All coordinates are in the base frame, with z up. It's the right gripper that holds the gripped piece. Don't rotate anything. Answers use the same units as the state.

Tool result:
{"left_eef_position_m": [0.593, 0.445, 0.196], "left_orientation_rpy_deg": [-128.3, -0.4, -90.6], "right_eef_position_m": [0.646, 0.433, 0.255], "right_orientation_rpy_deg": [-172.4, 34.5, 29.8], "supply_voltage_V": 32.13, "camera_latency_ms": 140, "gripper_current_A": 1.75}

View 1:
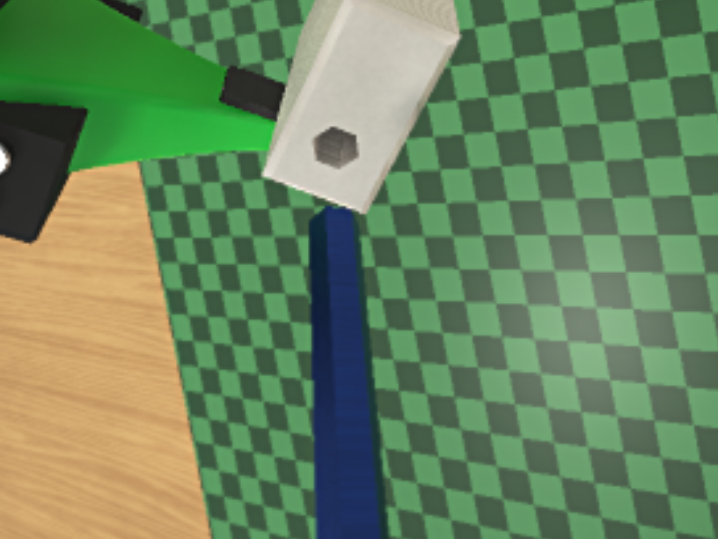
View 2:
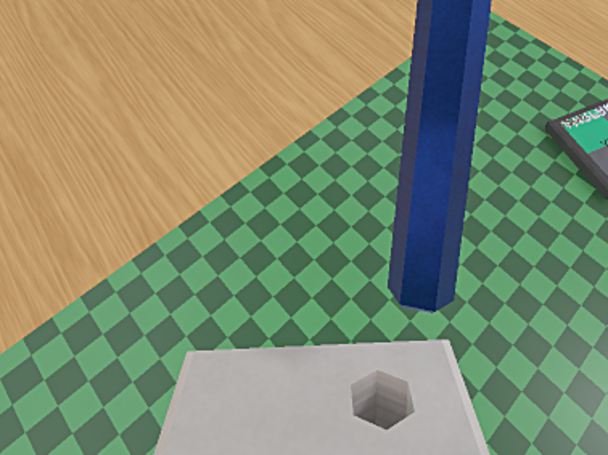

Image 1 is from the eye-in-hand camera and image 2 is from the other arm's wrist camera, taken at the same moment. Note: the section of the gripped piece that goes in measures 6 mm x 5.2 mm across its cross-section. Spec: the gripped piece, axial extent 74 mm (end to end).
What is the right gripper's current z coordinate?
0.255
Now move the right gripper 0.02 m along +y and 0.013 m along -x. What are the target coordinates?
[0.633, 0.453, 0.255]
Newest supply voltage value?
32.13 V
